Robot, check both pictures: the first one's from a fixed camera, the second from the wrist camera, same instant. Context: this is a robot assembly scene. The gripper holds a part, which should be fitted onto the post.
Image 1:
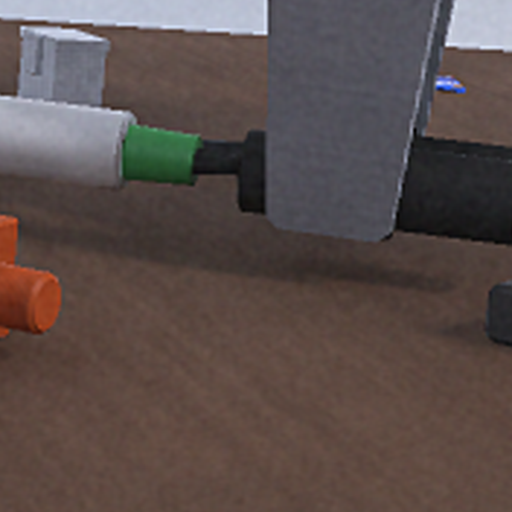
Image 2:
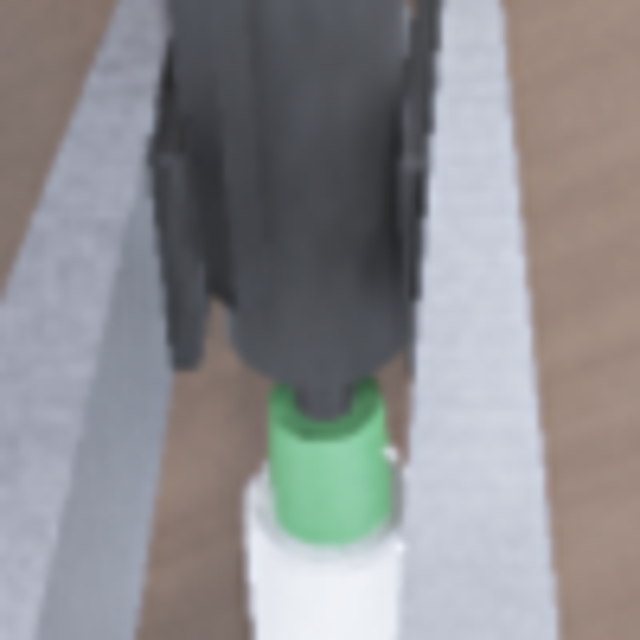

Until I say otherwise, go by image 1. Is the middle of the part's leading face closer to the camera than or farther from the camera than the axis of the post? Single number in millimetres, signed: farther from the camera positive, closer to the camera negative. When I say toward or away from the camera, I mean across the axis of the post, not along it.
0.1

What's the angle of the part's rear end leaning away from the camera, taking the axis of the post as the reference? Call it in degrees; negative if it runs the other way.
0
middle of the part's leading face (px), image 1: (245, 170)
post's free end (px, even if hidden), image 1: (241, 167)
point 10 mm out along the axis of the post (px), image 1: (309, 175)
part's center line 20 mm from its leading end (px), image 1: (380, 186)
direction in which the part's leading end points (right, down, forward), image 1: [-0.99, -0.12, 0.11]
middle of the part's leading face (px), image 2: (320, 316)
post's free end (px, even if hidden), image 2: (321, 327)
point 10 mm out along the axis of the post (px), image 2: (314, 216)
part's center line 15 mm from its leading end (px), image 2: (310, 148)
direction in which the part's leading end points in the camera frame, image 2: [-0.02, 0.80, 0.59]
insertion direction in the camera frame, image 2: [-0.02, 0.81, 0.59]
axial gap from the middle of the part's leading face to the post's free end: 0.6 mm
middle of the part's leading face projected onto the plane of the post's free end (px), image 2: (321, 322)
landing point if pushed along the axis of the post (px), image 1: (241, 169)

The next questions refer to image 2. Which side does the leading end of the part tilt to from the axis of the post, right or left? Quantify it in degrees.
0 deg
